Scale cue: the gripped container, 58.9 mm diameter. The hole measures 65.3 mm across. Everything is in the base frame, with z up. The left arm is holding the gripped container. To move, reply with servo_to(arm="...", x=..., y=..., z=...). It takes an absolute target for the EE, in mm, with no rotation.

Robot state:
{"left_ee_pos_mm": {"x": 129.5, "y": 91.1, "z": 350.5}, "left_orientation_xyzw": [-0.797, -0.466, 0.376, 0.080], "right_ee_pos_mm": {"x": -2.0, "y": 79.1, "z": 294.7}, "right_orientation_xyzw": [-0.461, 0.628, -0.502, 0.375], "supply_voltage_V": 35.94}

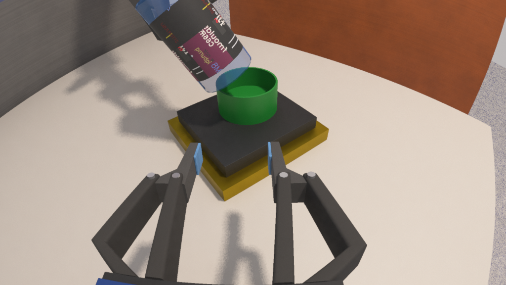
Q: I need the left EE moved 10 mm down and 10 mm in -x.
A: servo_to(arm="left", x=119.5, y=91.1, z=340.5)
